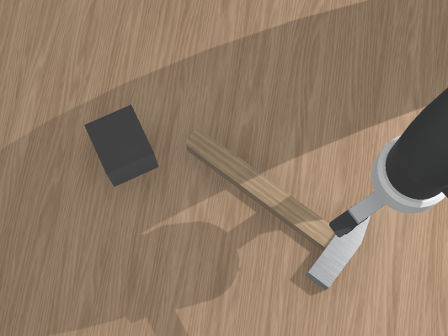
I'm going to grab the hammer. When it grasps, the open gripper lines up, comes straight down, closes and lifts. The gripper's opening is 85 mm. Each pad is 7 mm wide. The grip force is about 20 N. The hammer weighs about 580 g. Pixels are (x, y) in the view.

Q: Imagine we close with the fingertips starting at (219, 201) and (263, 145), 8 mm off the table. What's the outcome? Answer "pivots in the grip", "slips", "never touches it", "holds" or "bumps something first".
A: pivots in the grip
